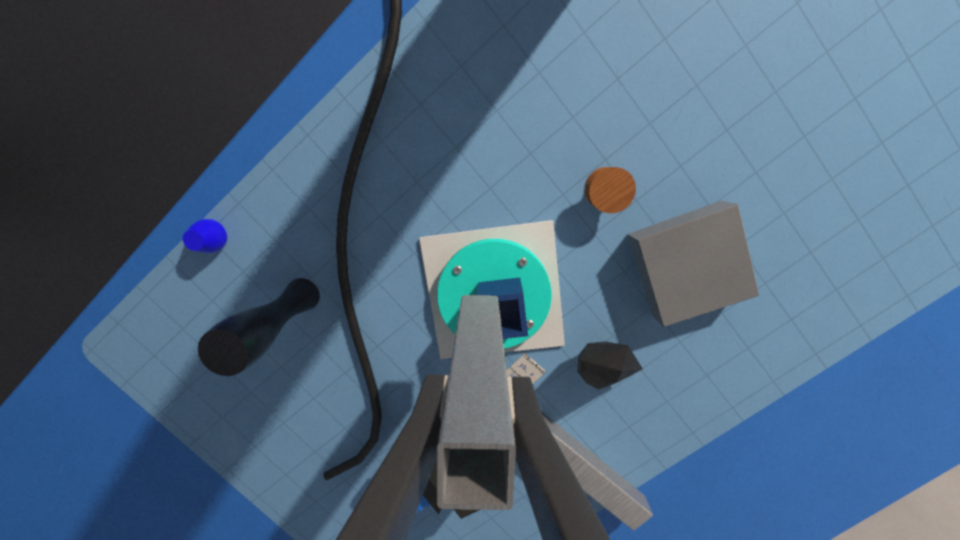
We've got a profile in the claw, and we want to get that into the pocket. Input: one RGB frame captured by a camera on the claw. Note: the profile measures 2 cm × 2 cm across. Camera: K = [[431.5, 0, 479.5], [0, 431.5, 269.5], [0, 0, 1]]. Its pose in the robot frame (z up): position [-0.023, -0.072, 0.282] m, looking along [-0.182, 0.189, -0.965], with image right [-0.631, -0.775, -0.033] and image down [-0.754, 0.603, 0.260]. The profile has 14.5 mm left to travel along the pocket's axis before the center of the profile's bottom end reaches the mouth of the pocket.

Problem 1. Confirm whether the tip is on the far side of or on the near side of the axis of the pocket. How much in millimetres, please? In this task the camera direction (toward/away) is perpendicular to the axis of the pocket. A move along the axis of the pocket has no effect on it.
Near side, 8.0 mm
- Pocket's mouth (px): (502, 317)

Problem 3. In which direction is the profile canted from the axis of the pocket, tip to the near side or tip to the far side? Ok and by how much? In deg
Far side, 2°

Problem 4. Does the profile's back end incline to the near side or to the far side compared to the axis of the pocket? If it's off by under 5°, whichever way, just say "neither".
neither
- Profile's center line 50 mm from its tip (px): (478, 350)
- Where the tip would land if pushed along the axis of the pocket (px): (480, 304)

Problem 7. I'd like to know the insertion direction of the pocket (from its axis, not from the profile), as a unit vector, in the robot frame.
[0.00, 0.00, -1.00]

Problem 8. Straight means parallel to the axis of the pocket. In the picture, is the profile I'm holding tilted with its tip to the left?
Yes
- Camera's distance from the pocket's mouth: 25.6 cm
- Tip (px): (479, 312)

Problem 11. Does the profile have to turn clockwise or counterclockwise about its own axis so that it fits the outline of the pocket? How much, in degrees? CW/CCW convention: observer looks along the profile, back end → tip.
Counterclockwise, 9°

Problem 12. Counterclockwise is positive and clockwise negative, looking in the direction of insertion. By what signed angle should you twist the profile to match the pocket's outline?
+9°

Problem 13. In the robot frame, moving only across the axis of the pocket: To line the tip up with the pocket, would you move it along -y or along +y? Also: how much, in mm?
-y, 5.1 mm

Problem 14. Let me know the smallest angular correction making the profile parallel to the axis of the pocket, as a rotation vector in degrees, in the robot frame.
[-2, 0, 0]
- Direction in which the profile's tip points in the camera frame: [0.01, -0.23, 0.97]
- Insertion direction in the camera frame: [0.03, -0.26, 0.96]

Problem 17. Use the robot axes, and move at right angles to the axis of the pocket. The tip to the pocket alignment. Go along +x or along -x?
-x
